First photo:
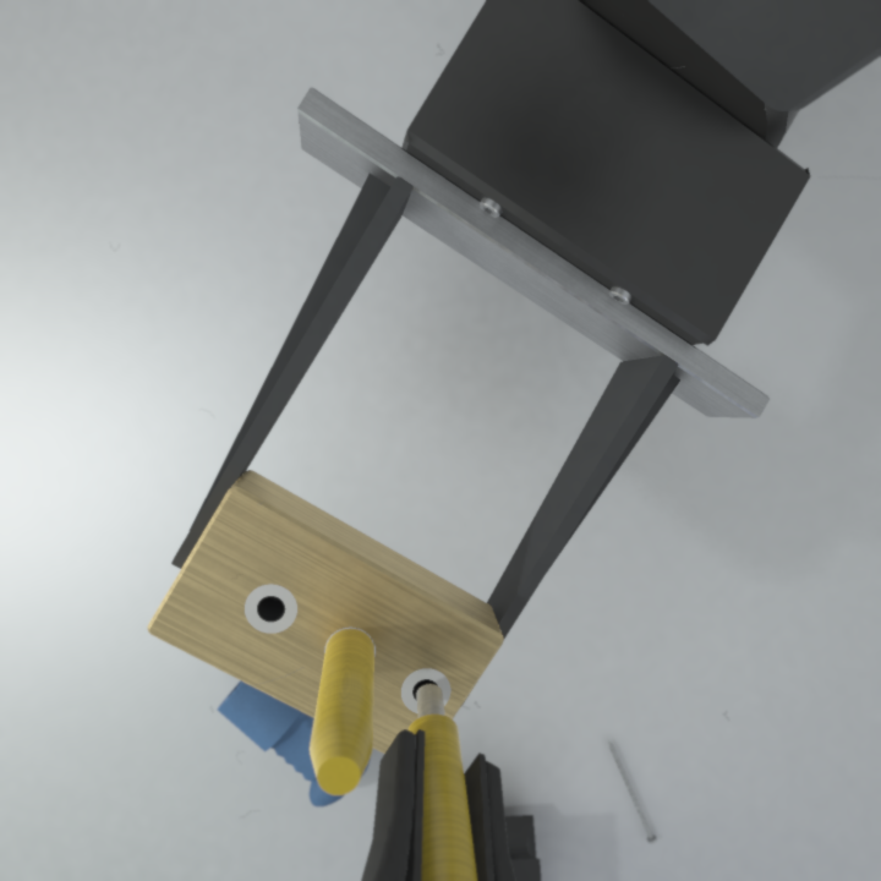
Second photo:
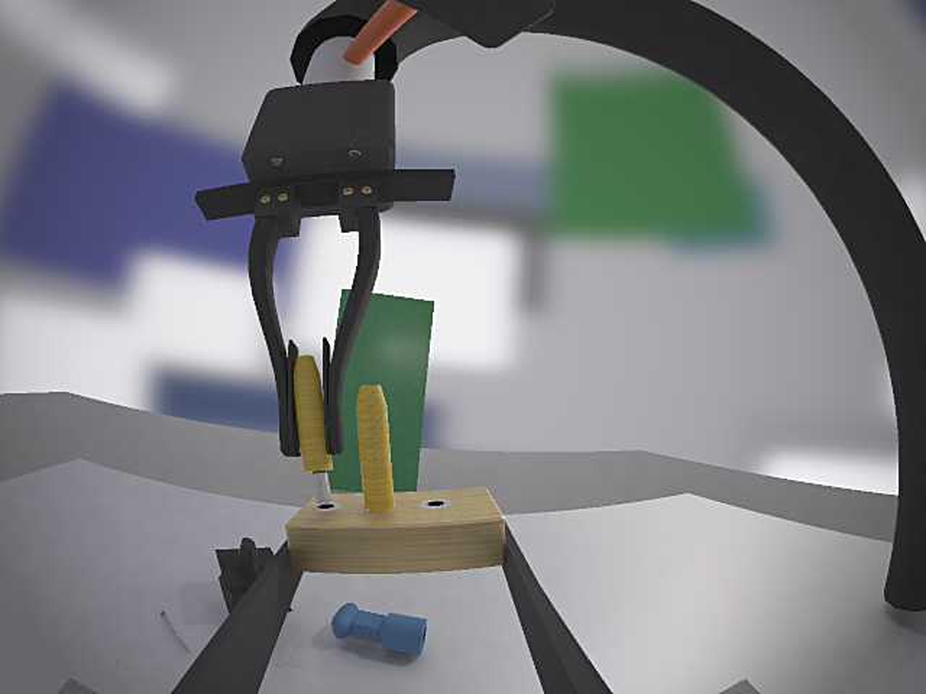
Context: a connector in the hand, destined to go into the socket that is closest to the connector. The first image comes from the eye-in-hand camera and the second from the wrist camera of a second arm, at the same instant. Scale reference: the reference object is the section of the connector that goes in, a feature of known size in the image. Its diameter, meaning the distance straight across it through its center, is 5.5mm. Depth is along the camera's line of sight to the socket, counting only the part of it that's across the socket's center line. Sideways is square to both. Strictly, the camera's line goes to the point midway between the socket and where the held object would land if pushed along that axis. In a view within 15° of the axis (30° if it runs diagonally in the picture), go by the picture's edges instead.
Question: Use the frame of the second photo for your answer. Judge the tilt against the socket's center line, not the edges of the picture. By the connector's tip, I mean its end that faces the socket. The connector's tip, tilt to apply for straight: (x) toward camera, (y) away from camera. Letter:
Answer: y
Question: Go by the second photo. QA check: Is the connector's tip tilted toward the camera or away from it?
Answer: The tip is tilted 15° toward the camera.
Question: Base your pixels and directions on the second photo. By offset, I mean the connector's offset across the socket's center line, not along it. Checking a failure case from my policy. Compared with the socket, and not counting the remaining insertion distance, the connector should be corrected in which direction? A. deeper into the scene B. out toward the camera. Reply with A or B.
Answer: A
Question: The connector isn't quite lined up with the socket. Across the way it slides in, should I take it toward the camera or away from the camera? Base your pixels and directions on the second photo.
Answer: away
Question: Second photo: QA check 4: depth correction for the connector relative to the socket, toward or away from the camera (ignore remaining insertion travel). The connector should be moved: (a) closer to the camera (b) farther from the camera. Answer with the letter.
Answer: b
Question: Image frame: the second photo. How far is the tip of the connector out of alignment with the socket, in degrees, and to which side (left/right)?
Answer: 4 degrees, right
